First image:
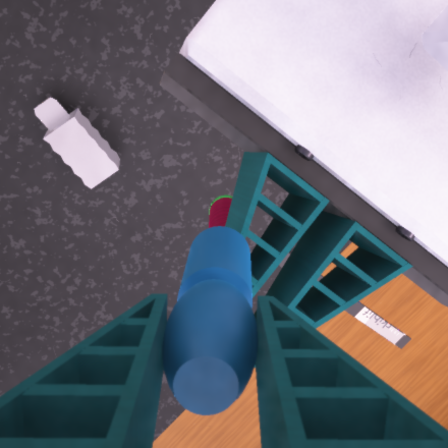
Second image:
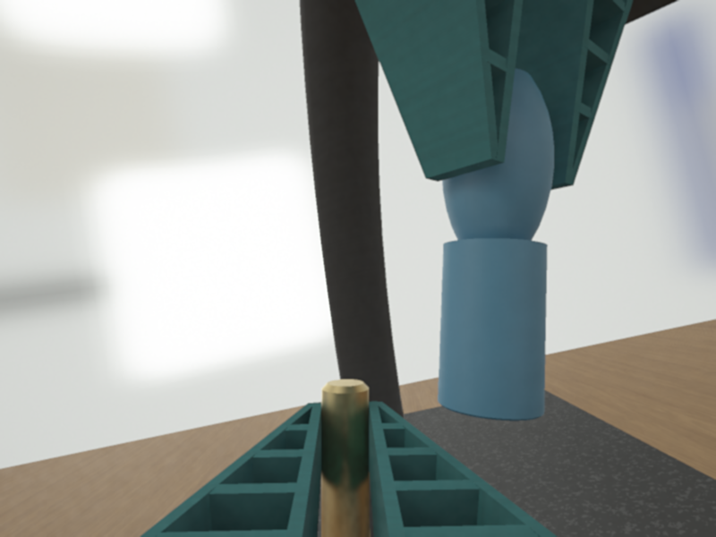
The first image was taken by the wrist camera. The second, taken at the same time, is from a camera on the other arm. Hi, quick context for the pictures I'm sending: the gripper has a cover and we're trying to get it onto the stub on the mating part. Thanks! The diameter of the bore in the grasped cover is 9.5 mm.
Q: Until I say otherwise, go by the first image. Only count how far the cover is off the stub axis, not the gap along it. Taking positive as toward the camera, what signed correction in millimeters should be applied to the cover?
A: -29.0 mm

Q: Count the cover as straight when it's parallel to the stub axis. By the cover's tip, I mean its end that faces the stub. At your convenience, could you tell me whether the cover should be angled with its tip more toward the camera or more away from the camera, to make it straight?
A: Toward

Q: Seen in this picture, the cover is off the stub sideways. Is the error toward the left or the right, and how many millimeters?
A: Toward the left, 1.9 mm

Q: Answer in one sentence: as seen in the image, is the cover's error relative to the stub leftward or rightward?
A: Its error is leftward.

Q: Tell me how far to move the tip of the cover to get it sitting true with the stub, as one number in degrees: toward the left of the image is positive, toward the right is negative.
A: 2°

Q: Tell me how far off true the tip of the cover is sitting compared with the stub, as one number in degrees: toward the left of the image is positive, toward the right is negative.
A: -2°
